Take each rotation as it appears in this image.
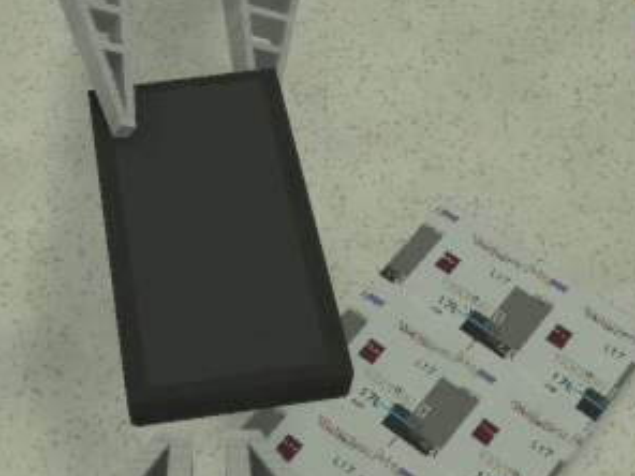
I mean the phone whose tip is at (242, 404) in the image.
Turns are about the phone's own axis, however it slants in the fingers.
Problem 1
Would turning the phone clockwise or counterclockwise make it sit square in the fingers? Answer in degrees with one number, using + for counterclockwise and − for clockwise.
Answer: -26

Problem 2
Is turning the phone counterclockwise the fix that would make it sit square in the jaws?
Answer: No
